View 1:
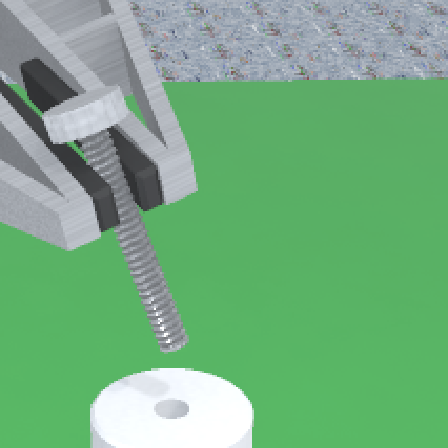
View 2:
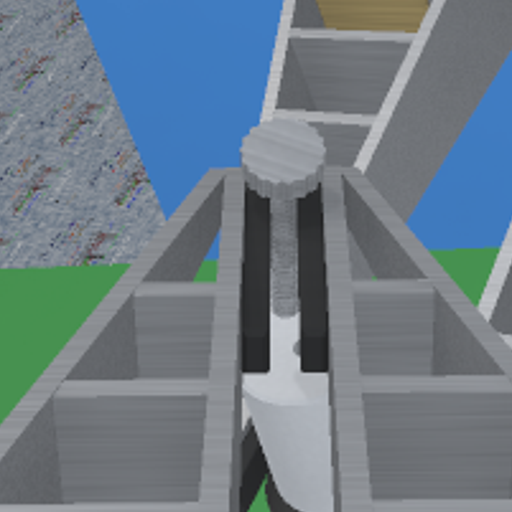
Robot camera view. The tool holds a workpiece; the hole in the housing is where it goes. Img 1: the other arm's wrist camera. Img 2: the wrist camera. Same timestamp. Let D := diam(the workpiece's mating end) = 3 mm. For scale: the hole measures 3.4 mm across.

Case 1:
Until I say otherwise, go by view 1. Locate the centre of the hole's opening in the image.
(171, 408)

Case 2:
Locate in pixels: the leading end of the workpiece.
(174, 345)

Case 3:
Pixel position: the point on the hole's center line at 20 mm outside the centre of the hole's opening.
(171, 216)

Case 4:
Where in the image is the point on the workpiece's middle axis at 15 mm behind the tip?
(117, 197)

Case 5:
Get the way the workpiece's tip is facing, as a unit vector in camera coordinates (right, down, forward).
[0.34, 0.85, 0.41]

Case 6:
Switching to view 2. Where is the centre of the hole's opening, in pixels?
(310, 345)

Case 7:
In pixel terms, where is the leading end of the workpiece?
(285, 306)

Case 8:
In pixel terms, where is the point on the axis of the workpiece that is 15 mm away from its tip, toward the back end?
(284, 212)

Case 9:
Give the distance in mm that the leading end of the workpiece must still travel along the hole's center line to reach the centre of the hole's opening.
6 mm

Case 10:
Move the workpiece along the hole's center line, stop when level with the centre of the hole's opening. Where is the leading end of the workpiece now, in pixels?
(301, 354)

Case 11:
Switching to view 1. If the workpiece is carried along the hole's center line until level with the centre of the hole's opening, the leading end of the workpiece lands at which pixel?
(174, 401)

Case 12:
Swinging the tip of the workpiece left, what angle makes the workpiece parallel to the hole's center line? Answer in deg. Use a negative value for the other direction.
20

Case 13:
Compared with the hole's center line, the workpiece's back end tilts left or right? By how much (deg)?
20° left

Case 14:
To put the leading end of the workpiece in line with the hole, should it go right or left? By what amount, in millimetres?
0 mm

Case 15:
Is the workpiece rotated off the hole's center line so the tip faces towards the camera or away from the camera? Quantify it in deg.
10° towards

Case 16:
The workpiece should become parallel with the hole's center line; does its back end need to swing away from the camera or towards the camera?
towards

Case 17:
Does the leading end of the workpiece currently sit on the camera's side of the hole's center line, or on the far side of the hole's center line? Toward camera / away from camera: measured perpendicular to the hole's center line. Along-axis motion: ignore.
far side

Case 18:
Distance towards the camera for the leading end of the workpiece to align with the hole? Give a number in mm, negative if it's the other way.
1

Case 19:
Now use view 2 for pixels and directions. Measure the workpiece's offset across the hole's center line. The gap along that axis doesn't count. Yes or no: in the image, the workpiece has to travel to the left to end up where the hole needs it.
No

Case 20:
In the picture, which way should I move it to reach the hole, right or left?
right
